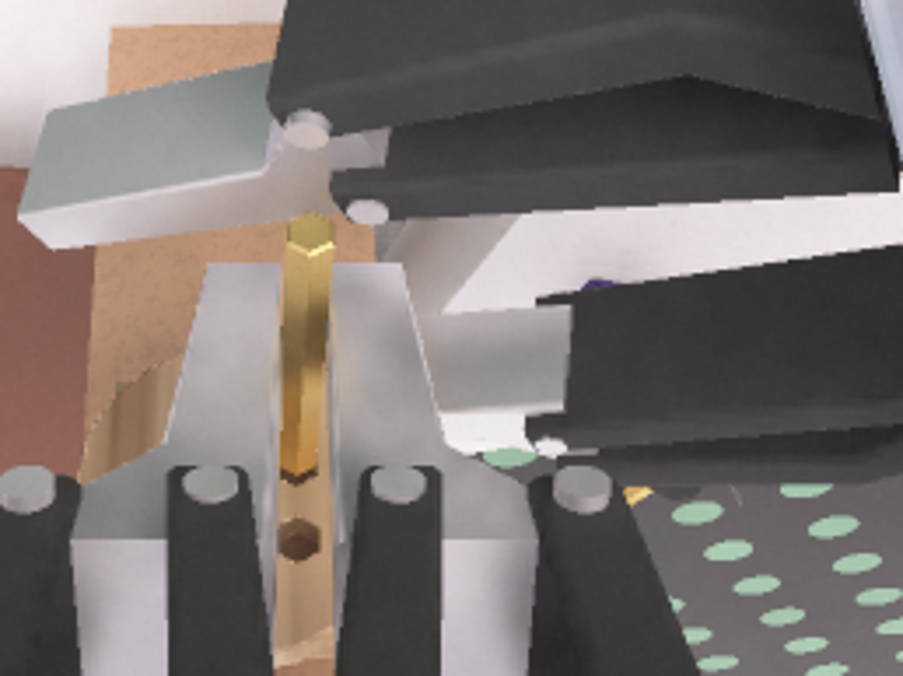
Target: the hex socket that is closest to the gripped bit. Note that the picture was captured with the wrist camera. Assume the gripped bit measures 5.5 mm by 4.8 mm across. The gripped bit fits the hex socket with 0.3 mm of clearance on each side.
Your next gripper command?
It's lined up and straight, so push it straight in.
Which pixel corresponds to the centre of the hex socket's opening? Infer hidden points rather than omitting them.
x=295, y=463
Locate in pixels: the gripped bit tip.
x=296, y=456
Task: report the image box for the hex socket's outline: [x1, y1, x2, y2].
[274, 442, 317, 484]
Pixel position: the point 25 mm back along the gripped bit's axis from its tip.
x=302, y=359
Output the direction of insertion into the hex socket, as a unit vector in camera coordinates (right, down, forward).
[0.00, 0.59, 0.81]
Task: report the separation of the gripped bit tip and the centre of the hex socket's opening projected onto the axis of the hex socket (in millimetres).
1.8 mm
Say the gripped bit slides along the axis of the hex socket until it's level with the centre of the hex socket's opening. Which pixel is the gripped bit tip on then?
x=296, y=463
